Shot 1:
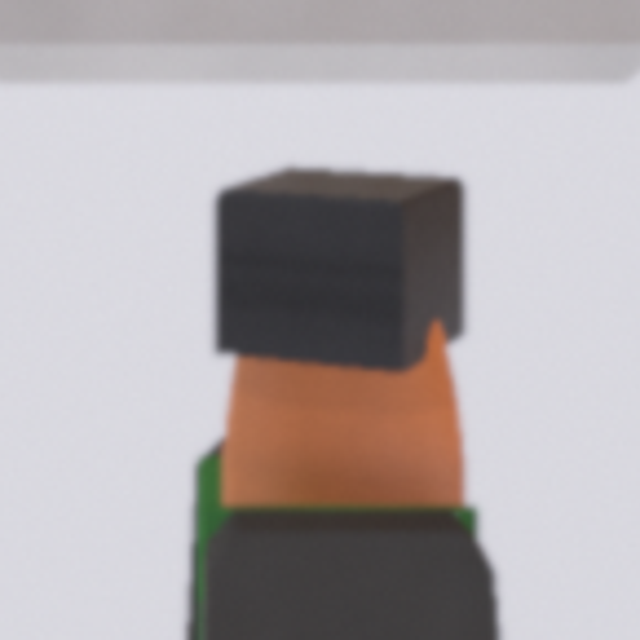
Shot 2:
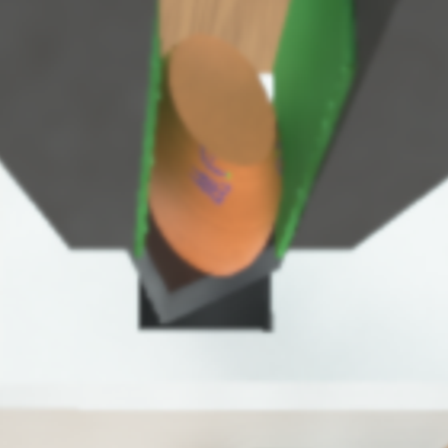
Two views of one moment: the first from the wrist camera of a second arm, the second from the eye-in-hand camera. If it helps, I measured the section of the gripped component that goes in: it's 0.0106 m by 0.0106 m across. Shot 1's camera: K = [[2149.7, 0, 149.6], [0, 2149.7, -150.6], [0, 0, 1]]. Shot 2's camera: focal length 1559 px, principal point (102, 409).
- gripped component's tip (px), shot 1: (342, 182)
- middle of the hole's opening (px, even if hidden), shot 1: (337, 42)
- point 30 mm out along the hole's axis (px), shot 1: (336, 597)
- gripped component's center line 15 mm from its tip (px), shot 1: (342, 456)
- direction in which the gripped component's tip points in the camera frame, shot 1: [0.00, -1.00, 0.02]
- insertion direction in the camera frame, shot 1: [0.00, -1.00, 0.01]
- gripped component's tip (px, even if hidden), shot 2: (192, 242)
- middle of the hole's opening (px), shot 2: (204, 266)
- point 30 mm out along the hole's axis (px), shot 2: (234, 131)
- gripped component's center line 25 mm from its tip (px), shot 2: (217, 121)
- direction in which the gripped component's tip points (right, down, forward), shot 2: [-0.01, 0.22, 0.98]
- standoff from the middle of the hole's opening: 7.8 mm
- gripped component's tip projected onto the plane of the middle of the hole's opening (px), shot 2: (186, 271)
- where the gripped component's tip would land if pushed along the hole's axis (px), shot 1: (342, 40)
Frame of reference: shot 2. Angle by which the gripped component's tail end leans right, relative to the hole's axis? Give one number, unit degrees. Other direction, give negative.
0
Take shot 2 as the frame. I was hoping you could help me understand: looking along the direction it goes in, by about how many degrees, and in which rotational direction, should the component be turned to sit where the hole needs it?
26° clockwise
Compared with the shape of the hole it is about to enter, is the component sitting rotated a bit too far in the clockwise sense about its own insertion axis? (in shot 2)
No
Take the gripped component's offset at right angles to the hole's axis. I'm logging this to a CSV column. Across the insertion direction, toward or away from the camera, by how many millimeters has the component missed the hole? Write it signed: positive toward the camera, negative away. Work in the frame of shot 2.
0.8
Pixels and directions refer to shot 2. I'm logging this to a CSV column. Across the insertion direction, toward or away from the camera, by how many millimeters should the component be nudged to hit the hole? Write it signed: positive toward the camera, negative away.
-0.8
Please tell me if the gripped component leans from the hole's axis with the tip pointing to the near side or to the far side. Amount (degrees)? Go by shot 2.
0°
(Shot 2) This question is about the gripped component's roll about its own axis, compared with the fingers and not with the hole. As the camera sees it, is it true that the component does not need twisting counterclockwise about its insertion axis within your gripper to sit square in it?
Yes
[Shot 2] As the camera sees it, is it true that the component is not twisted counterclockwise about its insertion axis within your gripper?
No
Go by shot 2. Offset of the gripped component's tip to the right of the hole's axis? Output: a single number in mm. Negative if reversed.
-1.4
